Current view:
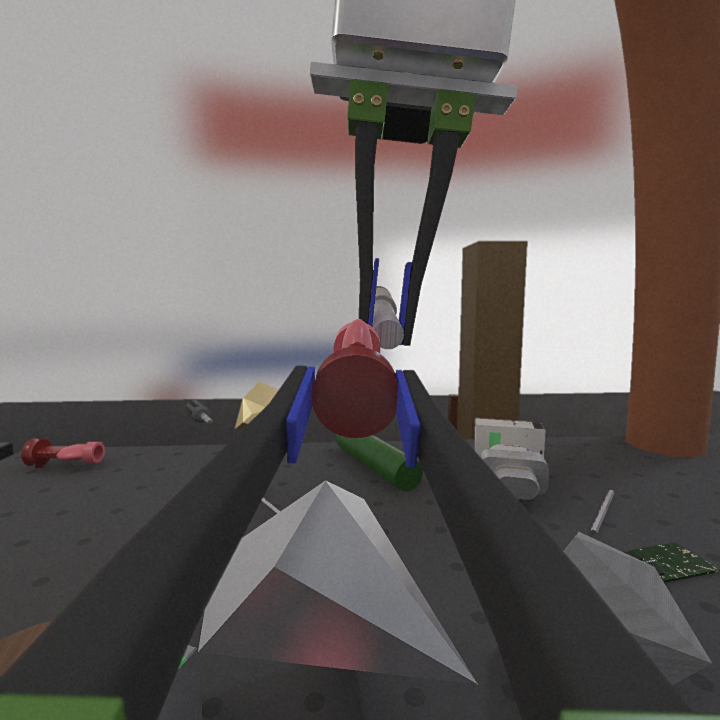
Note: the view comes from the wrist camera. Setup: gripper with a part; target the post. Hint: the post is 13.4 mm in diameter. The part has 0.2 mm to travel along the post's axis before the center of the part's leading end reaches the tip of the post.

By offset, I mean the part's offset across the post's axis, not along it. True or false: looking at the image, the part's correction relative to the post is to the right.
True
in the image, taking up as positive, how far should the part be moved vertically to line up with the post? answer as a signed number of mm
+4 mm
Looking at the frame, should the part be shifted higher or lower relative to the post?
Higher
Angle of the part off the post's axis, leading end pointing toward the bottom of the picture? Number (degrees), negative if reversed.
0
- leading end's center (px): [357, 343]
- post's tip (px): [388, 335]
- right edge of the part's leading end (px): [379, 343]
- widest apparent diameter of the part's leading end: 45 px
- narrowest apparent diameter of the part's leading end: 43 px
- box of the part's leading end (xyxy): [334, 321, 379, 364]
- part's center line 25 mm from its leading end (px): [356, 359]
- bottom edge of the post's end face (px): [388, 349]
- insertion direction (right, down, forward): [0.00, -0.28, 0.96]
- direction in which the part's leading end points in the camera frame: [0.00, -0.28, 0.96]
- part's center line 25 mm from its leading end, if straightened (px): [356, 359]
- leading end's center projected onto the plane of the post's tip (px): [357, 343]
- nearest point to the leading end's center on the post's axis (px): [388, 335]
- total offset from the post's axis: 14 mm
